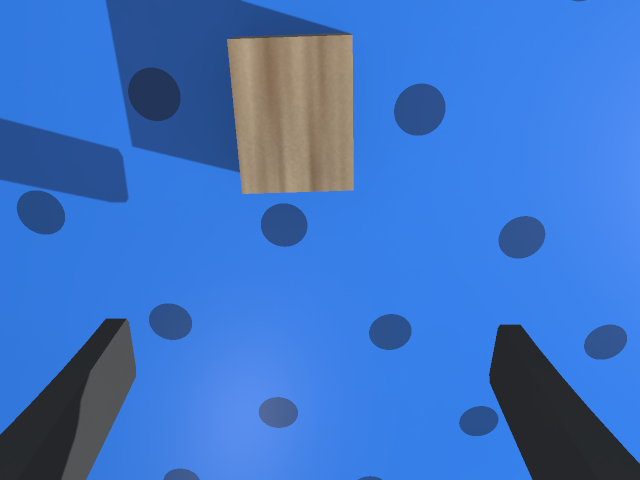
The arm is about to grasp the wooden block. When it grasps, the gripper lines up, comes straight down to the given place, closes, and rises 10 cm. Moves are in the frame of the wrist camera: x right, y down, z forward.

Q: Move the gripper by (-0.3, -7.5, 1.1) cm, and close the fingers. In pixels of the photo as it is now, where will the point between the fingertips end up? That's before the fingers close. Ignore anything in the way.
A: (300, 18)

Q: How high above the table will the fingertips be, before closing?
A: 0.9 cm

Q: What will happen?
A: It's held firmly, and lifts cleanly.
